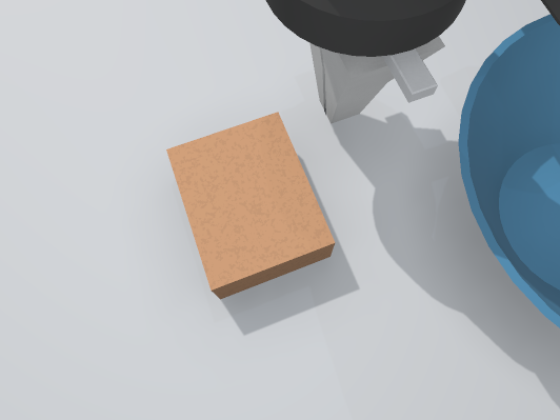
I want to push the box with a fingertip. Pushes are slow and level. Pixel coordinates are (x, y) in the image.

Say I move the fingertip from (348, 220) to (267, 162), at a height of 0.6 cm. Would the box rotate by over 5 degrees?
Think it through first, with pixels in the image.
In the image, it goes mostly left.
The center of mass is at (249, 204). Projected to the push's height, it's at (251, 209).
The push's line passes above the center of mass.
Pushing left, above the center of mass, turns it counterclockwise.
Answer: Yes
